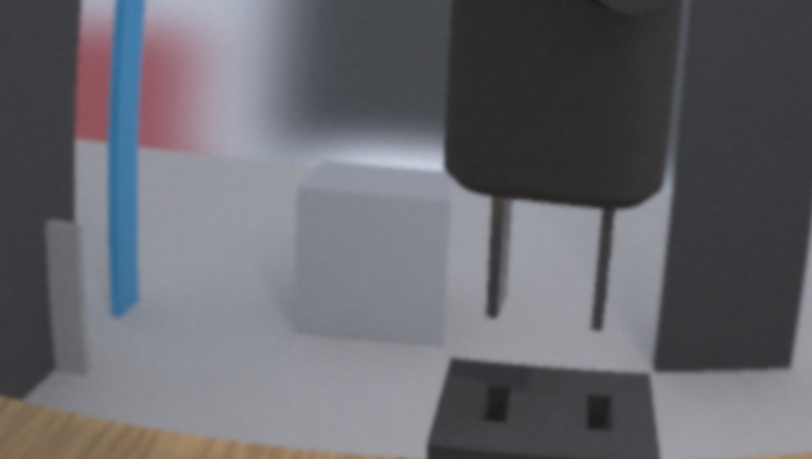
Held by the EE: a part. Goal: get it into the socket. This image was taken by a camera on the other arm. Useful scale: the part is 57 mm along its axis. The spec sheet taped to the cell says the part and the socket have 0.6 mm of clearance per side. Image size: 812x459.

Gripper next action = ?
Tilt the part's back end 2° toward the viewer, pivoting on its tip. Roll it 5° anticlockwise, as seen from its back end. Shift the part 1 mm to the right and 5 mm toward the viewer. Then guide it straight in.

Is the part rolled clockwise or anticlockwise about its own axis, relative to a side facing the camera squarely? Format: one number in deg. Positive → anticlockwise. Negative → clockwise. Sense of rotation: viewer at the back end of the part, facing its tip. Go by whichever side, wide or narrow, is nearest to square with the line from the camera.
-5
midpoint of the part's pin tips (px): (547, 314)
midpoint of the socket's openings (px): (547, 406)
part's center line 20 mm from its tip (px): (558, 162)
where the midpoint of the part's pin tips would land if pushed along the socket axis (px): (542, 383)
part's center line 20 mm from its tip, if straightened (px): (558, 164)
